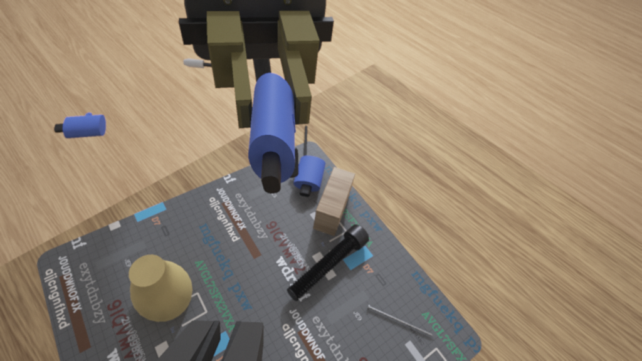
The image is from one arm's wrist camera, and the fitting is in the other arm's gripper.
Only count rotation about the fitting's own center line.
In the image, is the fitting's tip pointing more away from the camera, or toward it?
Toward
